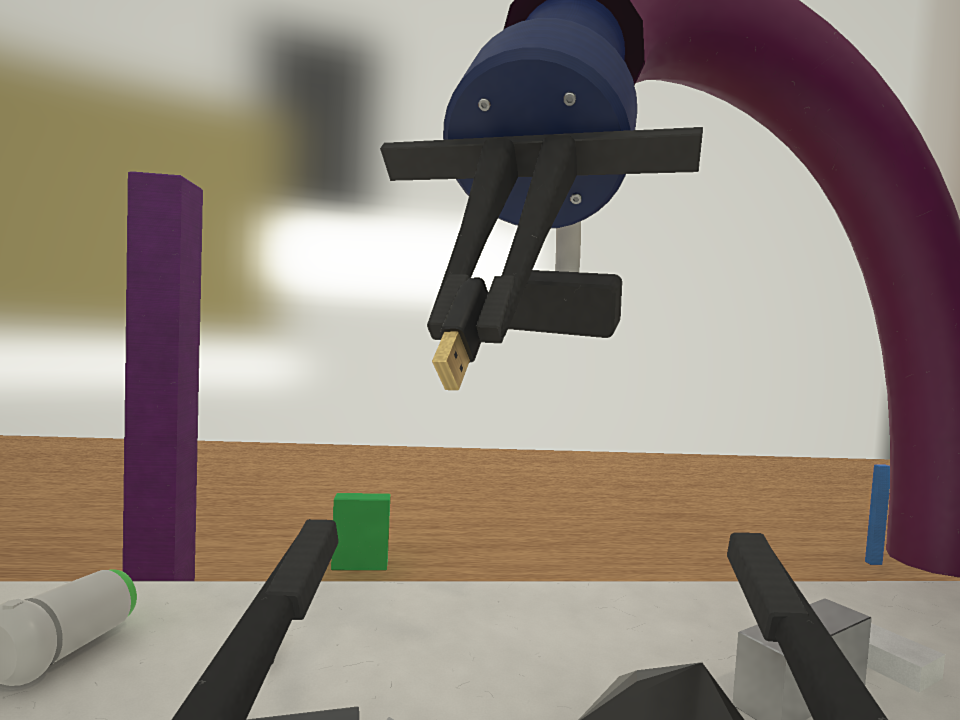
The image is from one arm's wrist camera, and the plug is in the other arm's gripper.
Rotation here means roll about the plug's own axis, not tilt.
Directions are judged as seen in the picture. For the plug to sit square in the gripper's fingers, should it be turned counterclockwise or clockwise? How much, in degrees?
Clockwise, 6°
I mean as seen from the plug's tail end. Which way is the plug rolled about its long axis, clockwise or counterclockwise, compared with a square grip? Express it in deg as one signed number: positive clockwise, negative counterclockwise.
+6
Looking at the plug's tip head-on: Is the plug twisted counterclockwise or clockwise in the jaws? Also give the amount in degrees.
Counterclockwise, 6°
